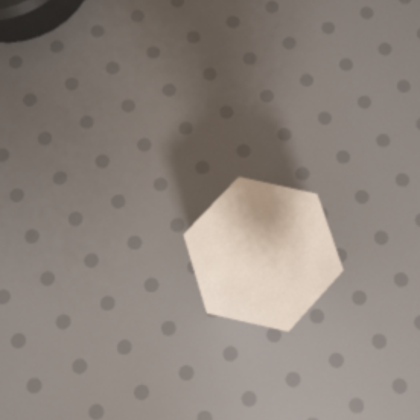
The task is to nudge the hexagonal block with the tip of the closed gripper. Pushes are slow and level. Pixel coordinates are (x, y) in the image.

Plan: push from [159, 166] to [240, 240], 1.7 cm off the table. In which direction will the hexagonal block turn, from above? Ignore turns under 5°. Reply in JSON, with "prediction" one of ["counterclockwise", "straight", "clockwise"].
{"prediction": "straight"}
